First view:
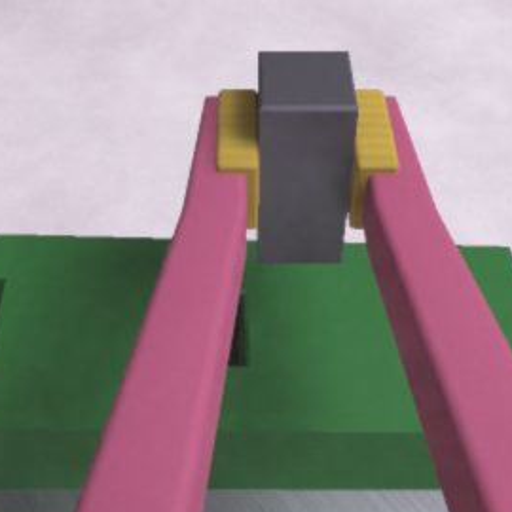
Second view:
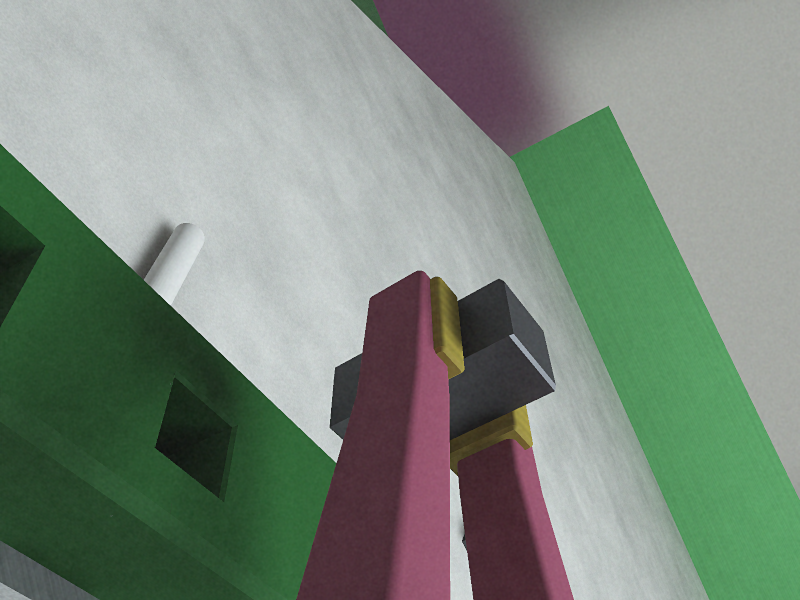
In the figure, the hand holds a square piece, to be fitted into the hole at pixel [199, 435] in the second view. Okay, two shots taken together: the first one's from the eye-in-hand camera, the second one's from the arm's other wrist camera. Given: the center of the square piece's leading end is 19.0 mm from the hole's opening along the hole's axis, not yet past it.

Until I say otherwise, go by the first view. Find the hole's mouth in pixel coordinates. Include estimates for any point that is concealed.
(203, 326)
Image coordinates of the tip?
(297, 233)
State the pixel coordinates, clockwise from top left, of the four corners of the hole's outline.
(164, 290), (244, 292), (246, 364), (160, 362)
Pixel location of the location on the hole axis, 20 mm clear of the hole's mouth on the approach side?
(209, 247)
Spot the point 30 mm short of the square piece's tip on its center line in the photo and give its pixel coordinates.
(305, 85)
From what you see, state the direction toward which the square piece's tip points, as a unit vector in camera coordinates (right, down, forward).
[0.00, 0.79, 0.62]
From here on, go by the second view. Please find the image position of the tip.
(355, 420)
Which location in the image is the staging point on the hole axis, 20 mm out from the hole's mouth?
(307, 385)
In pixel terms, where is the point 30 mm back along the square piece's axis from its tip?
(521, 336)
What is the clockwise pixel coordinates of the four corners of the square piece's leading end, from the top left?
(334, 372), (378, 414), (376, 469), (329, 427)
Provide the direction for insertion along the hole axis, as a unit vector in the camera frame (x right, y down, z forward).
[-0.85, 0.41, 0.32]
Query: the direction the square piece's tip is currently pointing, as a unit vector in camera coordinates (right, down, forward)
[-0.81, 0.46, 0.36]
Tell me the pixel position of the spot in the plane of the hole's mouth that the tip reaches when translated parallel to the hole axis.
(259, 461)
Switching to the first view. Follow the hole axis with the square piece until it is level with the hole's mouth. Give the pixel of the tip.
(284, 306)
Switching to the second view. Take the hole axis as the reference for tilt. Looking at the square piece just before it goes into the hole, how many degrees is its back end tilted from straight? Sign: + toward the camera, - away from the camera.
+3°
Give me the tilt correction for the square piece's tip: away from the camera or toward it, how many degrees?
Toward the camera, 3°
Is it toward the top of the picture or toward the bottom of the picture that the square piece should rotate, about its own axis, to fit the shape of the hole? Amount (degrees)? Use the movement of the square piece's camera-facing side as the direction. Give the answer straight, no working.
Down, 2°
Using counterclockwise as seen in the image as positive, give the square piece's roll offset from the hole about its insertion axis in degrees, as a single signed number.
-2
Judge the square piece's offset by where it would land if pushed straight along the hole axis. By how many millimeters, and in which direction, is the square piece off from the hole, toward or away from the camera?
12 mm away from the camera
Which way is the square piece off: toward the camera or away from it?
Away from the camera, 12 mm.
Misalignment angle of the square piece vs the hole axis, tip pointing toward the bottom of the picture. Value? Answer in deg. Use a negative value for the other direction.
3
